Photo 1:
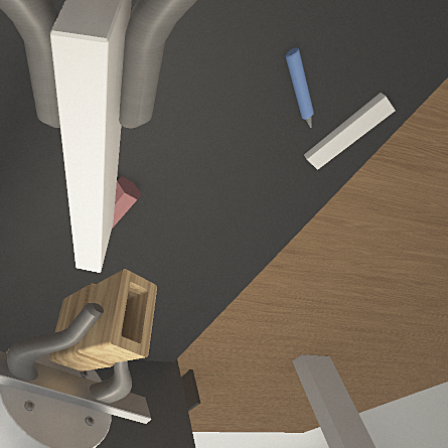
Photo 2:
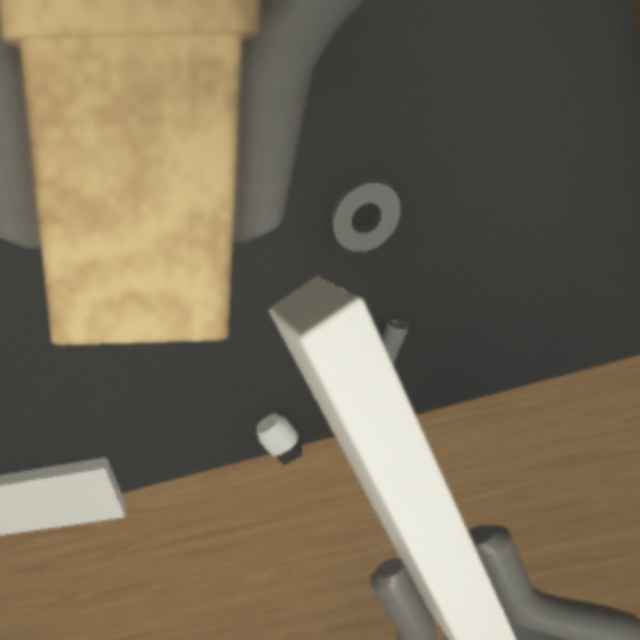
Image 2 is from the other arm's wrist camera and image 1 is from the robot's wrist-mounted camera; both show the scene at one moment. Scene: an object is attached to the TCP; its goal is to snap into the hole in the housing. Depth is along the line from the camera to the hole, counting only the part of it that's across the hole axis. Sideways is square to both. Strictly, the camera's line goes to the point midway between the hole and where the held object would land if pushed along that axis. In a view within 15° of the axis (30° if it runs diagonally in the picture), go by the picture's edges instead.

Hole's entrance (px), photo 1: [135, 312]
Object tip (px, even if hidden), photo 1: [95, 244]
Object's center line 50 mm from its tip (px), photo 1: [95, 139]
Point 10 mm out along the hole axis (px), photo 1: [151, 306]
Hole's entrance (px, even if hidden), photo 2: [139, 309]
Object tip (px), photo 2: [309, 303]
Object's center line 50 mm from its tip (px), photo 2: [421, 529]
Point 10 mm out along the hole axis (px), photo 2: [141, 383]
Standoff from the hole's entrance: 0.36 cm
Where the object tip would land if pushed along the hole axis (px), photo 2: [312, 279]
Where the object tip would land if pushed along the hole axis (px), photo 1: [90, 247]
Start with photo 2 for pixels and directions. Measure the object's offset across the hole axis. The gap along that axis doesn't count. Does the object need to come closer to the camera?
Yes.
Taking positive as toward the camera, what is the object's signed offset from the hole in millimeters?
-21.9 mm
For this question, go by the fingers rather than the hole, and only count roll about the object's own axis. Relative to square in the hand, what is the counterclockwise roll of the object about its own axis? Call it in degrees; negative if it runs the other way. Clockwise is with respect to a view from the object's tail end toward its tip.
-13
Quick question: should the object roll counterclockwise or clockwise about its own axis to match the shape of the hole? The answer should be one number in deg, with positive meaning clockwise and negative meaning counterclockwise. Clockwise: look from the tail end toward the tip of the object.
-2
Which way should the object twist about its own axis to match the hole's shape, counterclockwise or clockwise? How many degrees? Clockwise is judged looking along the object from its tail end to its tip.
Counterclockwise, 2 degrees
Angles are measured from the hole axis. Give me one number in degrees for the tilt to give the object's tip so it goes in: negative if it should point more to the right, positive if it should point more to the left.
-33°
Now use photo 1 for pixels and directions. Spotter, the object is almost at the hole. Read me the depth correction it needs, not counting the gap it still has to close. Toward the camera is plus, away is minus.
-5.7 mm
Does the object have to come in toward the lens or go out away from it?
out
